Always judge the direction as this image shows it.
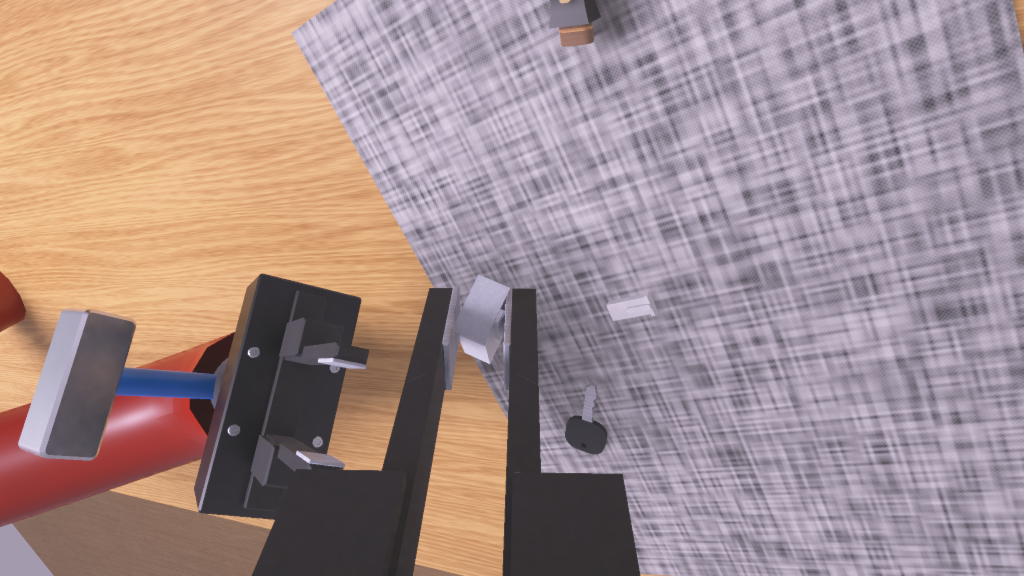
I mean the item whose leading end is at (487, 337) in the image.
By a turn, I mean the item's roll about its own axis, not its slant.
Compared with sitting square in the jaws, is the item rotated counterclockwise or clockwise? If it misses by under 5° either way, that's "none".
clockwise
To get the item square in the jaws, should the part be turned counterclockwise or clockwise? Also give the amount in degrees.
counterclockwise, 24°
